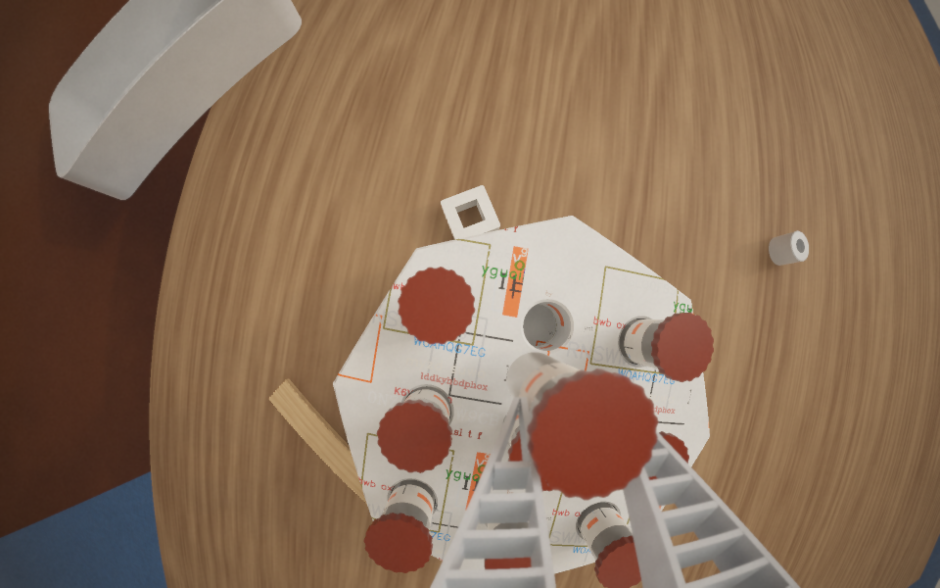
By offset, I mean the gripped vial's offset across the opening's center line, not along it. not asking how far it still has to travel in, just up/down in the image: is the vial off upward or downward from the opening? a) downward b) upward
a

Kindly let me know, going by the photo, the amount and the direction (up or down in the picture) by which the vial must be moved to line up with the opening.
Up, 20.5 mm

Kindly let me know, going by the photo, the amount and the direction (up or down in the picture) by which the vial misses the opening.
Down, 20.5 mm

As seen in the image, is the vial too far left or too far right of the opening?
Too far left

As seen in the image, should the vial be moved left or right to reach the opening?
Right
